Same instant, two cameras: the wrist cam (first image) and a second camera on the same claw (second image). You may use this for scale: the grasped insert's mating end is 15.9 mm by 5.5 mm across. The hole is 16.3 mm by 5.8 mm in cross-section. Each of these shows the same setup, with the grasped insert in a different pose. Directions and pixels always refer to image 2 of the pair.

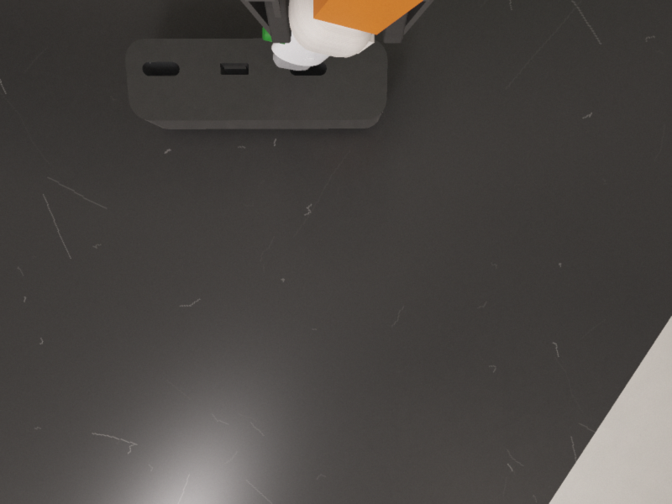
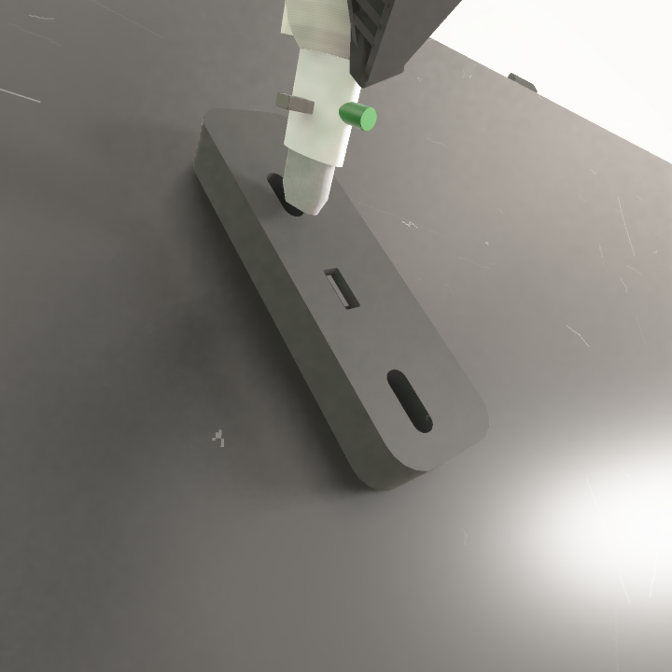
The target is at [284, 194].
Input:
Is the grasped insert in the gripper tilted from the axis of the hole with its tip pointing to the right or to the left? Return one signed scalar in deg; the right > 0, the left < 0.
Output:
14

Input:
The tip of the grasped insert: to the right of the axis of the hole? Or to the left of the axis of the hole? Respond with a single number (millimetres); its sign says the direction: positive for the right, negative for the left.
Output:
5

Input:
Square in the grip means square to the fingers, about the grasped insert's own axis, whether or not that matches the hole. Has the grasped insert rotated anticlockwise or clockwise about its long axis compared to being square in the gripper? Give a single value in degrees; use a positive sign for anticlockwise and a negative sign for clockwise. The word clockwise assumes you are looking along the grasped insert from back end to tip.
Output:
-1

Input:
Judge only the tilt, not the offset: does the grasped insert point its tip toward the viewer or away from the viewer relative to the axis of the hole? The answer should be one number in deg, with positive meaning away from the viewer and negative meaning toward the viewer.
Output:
-22

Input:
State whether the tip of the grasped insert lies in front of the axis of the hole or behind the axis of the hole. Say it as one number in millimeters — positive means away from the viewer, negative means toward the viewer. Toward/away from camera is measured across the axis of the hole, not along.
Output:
-6

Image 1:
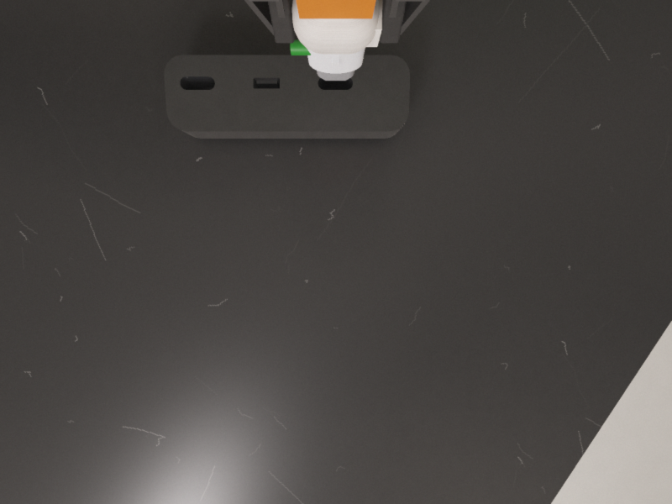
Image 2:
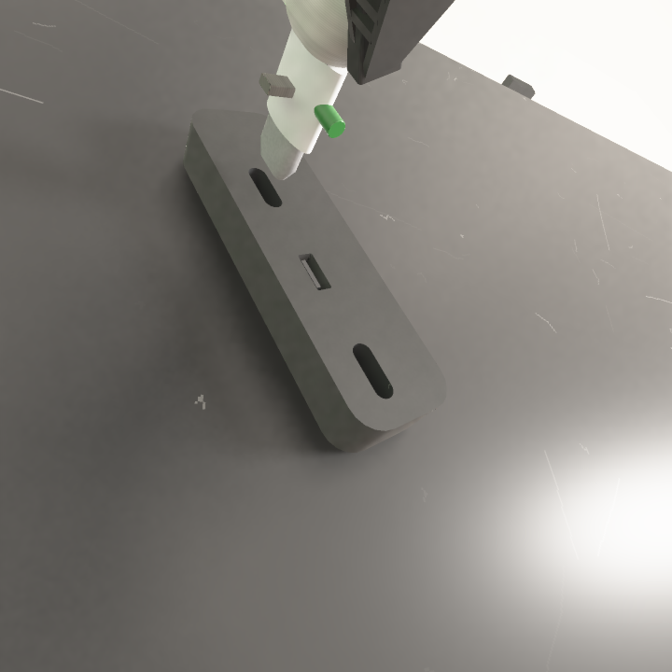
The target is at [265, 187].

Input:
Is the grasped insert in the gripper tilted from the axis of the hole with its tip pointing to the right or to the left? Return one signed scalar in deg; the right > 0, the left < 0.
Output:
0

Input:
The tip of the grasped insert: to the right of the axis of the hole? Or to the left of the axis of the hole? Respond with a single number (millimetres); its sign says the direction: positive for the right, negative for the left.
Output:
0

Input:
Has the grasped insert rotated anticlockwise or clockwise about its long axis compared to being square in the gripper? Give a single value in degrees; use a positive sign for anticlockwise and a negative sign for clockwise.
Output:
0

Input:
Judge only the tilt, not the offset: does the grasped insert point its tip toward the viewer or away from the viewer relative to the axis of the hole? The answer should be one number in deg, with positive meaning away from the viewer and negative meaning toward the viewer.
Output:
0

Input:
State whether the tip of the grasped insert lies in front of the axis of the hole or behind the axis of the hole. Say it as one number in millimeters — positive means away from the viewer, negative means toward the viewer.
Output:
0

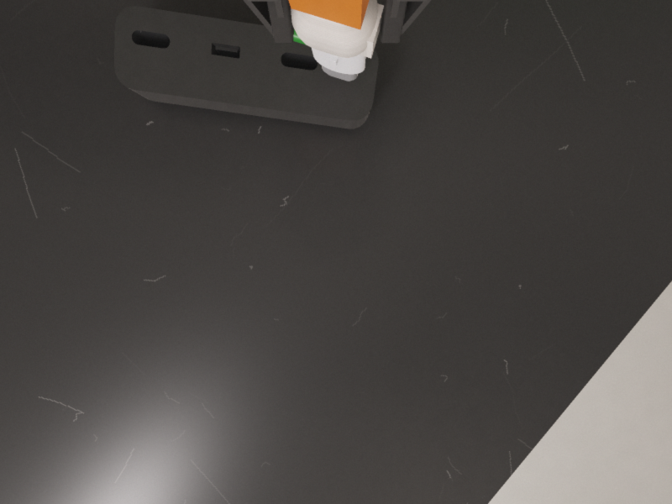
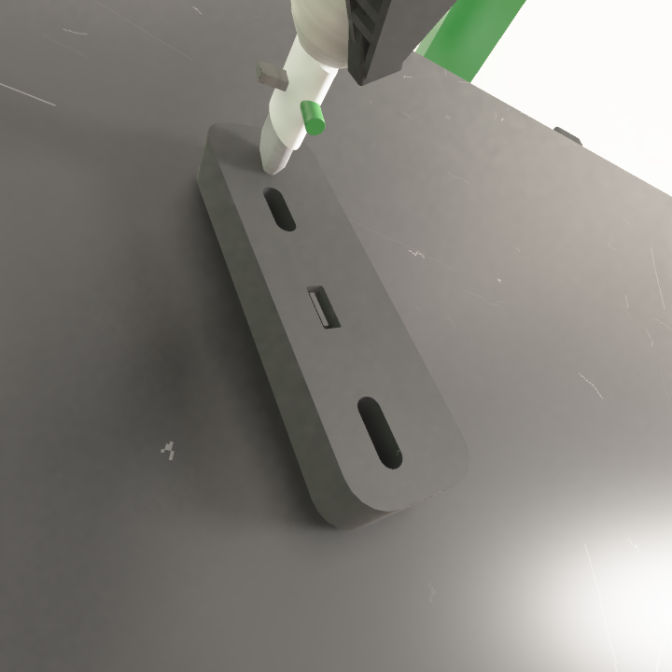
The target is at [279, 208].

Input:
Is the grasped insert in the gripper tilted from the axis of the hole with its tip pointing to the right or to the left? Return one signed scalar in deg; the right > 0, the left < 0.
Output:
-3

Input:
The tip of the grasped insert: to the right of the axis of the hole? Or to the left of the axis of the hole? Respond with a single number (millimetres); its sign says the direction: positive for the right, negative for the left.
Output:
-8

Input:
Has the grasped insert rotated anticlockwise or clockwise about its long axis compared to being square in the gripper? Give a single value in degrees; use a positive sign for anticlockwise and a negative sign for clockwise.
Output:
-17

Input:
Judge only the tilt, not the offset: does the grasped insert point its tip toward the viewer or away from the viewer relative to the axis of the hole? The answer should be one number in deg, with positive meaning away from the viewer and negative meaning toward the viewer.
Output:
3

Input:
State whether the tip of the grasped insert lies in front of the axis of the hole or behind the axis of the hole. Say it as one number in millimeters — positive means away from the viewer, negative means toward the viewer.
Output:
17

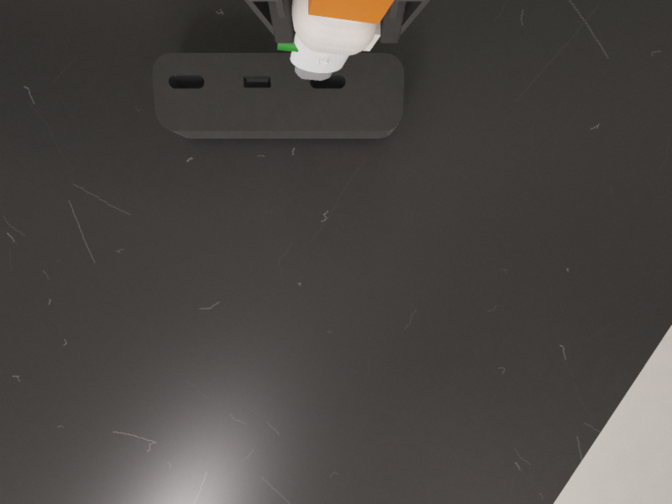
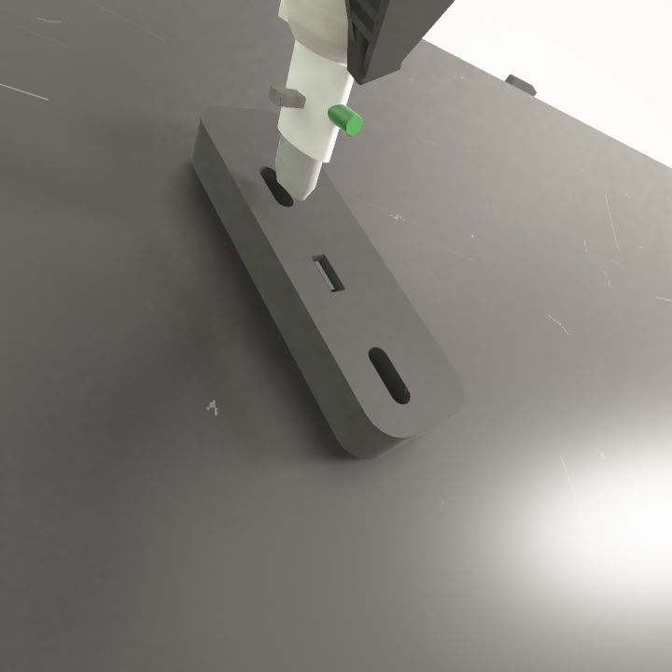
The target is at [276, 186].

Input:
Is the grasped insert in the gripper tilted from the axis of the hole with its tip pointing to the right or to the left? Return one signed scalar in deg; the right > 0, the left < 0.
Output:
9

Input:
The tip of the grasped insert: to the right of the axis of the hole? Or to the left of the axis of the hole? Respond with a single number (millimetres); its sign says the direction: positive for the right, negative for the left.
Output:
4

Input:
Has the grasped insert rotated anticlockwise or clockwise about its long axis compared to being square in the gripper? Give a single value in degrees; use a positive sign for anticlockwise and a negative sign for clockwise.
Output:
1

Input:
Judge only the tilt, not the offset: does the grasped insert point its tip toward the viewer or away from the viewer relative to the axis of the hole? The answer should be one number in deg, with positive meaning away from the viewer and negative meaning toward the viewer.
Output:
-10

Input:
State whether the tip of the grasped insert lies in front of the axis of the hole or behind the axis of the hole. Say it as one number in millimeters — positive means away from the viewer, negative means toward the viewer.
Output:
-6
